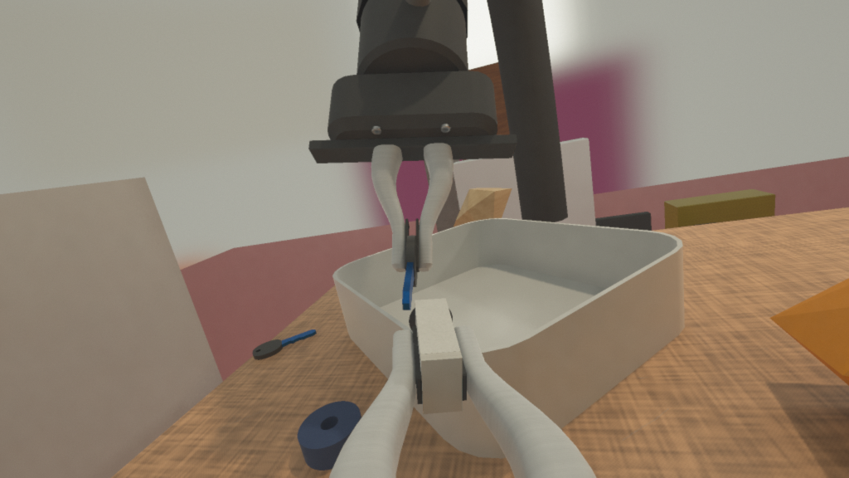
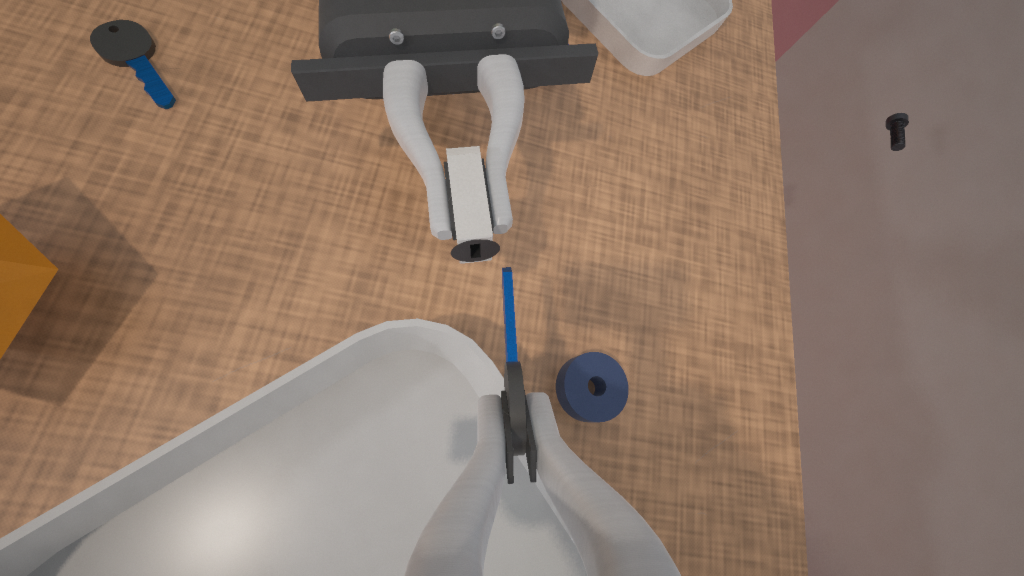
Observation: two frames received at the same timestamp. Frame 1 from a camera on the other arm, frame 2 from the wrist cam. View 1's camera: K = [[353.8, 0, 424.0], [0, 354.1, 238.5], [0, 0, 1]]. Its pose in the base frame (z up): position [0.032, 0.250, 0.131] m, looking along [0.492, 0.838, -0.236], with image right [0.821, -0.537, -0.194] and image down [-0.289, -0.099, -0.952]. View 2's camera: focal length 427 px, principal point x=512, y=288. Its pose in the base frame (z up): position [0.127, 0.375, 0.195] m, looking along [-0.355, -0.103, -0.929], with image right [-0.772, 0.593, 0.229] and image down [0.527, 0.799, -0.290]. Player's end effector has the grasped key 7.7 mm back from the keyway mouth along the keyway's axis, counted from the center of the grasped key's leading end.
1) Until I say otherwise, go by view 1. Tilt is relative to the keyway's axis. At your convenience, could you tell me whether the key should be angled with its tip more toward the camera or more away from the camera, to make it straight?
Toward
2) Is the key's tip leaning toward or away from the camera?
It's leaning away from the camera.
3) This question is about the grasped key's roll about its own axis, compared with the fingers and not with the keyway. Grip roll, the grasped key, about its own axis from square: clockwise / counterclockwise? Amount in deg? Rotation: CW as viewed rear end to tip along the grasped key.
0°
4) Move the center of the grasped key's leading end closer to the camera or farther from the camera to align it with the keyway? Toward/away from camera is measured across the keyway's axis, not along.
Farther
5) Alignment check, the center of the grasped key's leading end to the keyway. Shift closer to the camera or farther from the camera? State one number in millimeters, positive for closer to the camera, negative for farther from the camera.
-2
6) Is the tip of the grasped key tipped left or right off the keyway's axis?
Left
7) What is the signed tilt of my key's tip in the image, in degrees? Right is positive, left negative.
-6°
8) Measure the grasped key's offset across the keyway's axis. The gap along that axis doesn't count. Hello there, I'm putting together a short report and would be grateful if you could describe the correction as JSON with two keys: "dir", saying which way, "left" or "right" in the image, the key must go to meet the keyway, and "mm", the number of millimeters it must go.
{"dir": "right", "mm": 8}
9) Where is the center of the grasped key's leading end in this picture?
x=406, y=306
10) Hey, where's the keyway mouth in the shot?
x=430, y=320
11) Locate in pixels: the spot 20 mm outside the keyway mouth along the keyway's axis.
x=426, y=293
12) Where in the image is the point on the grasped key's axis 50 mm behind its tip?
x=413, y=252
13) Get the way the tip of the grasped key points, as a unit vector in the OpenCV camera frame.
[-0.02, 0.35, -0.94]
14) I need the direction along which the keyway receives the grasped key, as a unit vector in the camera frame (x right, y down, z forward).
[0.07, 0.31, -0.95]
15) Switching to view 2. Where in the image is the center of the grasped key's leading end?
x=506, y=269
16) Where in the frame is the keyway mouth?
x=475, y=251
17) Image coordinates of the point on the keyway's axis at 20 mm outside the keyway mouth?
x=484, y=314
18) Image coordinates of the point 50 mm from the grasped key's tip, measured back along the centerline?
x=516, y=452
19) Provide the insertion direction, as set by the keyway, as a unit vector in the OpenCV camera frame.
[-0.15, -0.93, 0.35]
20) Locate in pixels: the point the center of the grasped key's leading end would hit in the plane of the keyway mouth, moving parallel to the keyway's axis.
x=502, y=245
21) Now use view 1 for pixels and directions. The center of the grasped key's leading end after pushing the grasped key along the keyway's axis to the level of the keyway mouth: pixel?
x=406, y=317
